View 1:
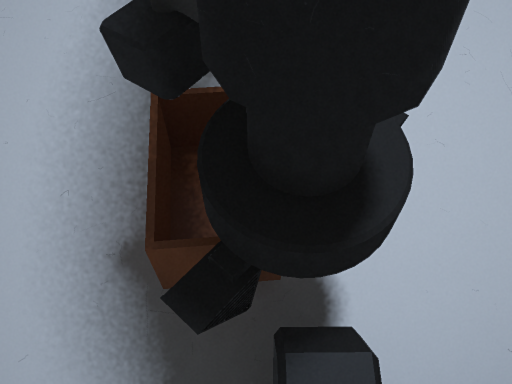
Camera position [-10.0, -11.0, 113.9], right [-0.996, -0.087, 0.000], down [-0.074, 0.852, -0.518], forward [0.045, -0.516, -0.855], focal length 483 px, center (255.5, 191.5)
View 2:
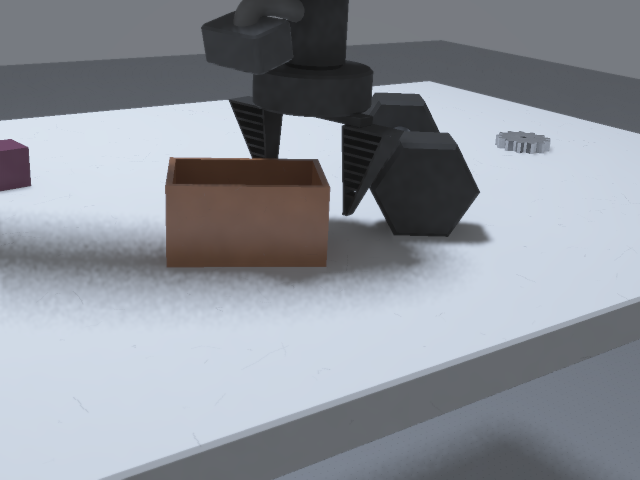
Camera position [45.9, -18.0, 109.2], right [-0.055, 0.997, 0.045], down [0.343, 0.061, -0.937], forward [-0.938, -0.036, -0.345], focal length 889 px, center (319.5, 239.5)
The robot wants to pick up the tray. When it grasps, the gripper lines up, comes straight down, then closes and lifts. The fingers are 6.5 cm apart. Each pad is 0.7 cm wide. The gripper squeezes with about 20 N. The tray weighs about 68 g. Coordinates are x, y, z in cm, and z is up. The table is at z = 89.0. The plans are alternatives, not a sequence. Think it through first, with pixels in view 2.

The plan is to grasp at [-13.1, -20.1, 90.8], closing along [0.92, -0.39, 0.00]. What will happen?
Open fingertips: [302, 207] and [343, 184]
Their height above the table: 1.8 cm
Way in: a finger hits the tray at [308, 160].
Answer: A finger hits the tray on the way in.

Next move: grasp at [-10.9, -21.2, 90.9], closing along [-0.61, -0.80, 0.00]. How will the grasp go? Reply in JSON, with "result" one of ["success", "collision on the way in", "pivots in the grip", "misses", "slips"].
Open fingertips: [272, 191] and [345, 213]
Their height above the table: 1.9 cm
Way in: clear.
The fingers overlap it by 3.1 cm from their tips.
They meet a corner or a slope.
That's too steep for friction to hold.
Answer: {"result": "slips"}

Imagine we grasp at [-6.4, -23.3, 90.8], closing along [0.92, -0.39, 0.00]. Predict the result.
Open fingertips: [242, 238] and [293, 209]
Their height above the table: 1.8 cm
Way in: a finger hits the tray at [242, 187].
Answer: A finger hits the tray on the way in.
